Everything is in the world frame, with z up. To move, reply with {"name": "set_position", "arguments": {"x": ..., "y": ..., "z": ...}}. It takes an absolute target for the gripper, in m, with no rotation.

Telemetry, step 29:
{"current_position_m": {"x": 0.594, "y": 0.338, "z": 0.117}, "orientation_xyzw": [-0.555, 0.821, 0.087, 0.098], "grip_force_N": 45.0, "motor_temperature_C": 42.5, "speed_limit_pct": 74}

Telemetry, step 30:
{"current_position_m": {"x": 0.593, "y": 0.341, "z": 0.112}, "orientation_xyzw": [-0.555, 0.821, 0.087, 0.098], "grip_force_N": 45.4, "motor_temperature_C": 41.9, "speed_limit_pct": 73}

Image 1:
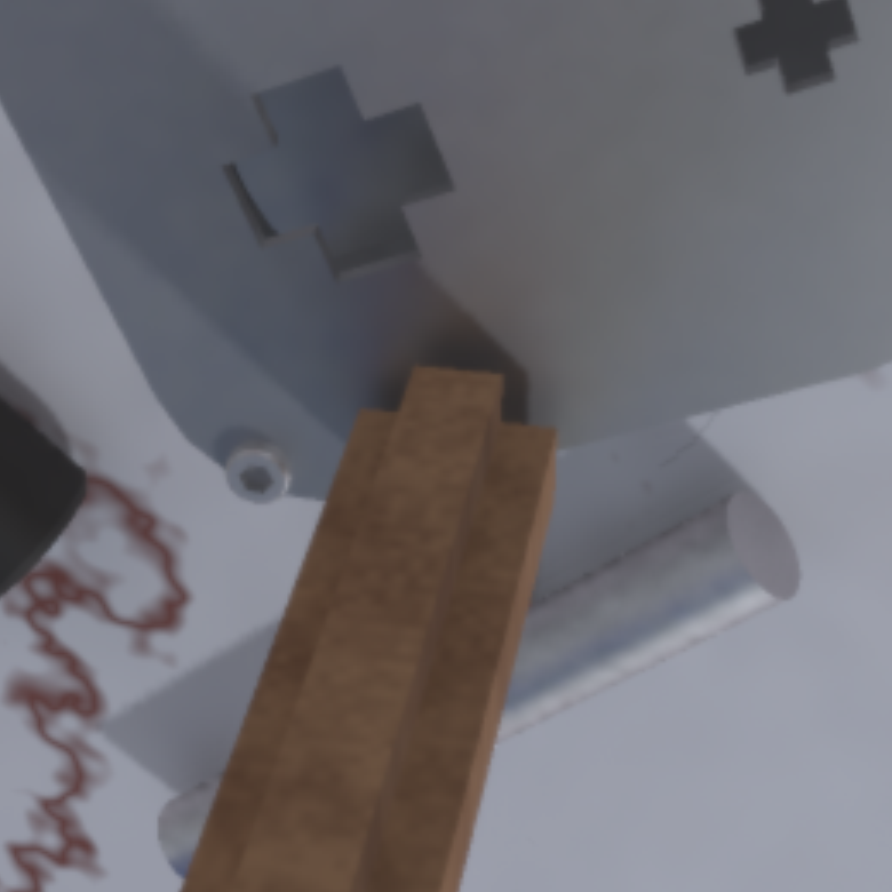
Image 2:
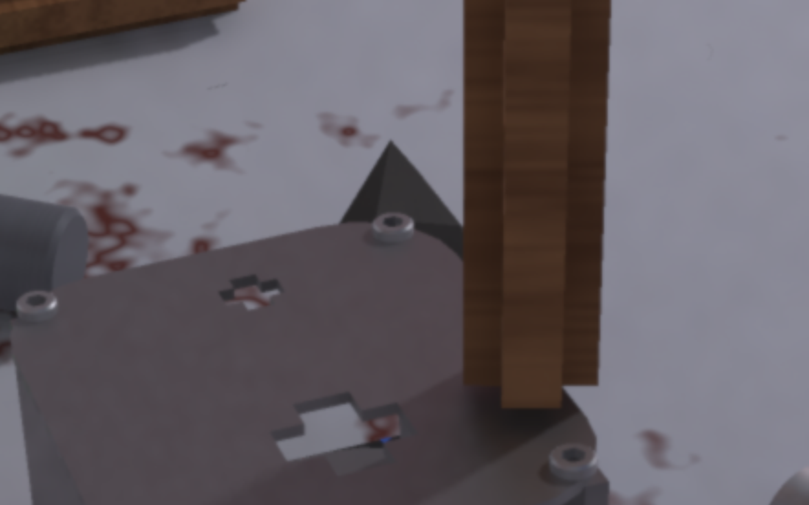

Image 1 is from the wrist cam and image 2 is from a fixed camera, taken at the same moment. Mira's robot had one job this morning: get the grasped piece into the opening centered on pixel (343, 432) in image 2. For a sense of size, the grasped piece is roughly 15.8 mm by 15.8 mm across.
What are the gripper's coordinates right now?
{"x": 0.593, "y": 0.341, "z": 0.112}

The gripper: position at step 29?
{"x": 0.594, "y": 0.338, "z": 0.117}
